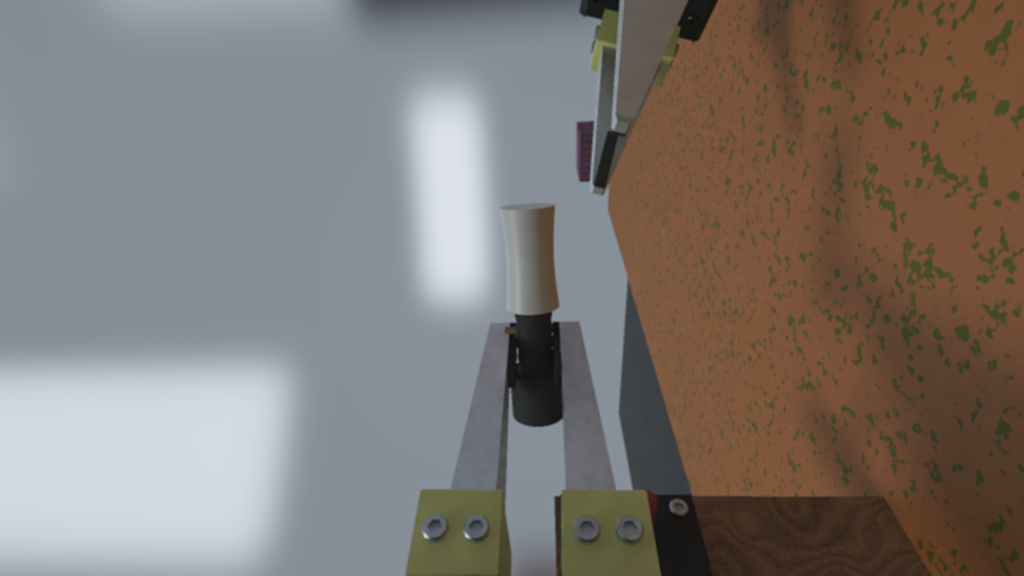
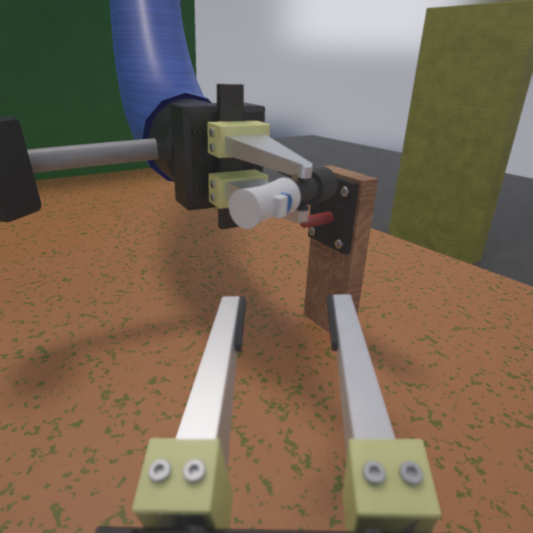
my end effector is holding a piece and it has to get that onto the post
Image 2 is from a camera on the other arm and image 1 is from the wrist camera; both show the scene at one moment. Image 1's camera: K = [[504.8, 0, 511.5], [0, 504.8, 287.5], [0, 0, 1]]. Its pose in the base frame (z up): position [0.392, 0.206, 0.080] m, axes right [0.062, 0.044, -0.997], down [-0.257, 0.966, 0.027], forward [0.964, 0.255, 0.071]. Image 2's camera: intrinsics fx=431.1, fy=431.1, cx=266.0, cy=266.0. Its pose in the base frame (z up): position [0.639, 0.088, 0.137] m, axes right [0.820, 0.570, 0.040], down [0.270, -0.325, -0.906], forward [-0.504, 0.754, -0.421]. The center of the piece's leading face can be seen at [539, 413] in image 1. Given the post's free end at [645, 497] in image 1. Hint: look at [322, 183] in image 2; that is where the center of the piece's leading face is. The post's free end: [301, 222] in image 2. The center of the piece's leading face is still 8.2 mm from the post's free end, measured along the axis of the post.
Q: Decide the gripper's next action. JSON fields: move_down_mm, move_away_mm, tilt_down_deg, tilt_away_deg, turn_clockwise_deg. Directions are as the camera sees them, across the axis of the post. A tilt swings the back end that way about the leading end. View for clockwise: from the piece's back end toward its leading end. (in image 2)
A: {"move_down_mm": 19.5, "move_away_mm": 33.5, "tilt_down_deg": -6, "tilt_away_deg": 20, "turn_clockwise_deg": 0}

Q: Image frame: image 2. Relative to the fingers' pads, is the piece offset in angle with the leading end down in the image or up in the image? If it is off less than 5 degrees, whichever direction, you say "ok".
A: ok

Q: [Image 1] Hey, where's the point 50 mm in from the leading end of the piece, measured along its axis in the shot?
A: [530, 261]

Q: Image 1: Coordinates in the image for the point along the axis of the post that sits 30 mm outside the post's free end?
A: [656, 430]

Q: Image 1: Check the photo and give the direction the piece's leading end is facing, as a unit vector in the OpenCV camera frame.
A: [0.07, 0.96, 0.26]

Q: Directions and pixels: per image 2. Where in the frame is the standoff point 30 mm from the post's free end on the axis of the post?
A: [259, 230]

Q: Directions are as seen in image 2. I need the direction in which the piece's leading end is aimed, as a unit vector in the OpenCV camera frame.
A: [0.57, -0.30, 0.76]

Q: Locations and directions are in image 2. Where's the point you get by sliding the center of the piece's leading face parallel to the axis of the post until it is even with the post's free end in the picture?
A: [334, 181]

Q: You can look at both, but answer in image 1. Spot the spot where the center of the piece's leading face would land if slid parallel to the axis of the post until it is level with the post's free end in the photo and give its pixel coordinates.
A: [539, 430]

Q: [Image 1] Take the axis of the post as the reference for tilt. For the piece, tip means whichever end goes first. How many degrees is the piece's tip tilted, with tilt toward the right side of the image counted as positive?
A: 3.5°

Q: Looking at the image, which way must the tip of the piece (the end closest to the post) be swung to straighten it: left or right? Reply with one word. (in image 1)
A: left

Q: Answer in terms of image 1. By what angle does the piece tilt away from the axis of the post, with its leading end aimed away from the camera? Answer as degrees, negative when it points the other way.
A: -20.3

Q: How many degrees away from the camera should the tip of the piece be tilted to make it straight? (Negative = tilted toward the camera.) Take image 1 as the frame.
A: 20.3°

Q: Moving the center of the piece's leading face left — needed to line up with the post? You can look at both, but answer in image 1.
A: no

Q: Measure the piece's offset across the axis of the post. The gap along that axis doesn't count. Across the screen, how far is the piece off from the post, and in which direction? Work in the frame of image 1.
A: 32.9 mm to the left
